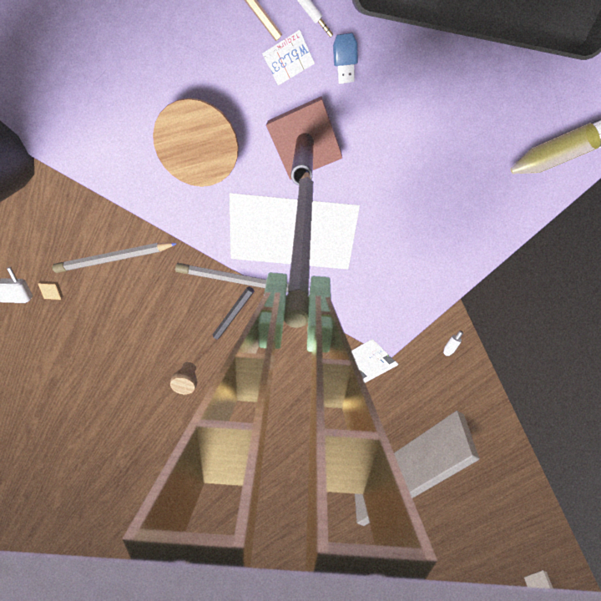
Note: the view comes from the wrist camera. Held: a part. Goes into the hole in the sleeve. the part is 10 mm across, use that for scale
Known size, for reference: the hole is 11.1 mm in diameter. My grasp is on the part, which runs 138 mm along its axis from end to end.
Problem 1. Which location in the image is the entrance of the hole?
[301, 175]

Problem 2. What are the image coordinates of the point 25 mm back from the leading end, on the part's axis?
[305, 189]

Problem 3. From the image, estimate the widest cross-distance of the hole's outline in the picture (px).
17

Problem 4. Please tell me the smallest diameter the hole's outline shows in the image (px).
17

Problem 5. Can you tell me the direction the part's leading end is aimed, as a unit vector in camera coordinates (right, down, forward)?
[0.04, -0.66, 0.75]

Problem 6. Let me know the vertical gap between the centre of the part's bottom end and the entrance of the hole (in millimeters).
0.2

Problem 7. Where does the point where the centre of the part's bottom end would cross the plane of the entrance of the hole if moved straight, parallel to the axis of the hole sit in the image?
[307, 171]

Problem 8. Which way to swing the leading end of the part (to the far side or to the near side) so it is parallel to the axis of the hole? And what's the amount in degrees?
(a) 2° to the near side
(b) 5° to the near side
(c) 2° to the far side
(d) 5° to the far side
d

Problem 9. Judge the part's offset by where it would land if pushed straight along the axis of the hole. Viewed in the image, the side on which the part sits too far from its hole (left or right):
Right

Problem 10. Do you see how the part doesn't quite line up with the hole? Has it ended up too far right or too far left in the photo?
It's ended up too far right.

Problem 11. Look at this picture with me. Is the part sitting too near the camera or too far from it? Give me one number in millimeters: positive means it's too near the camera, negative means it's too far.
+3.2 mm
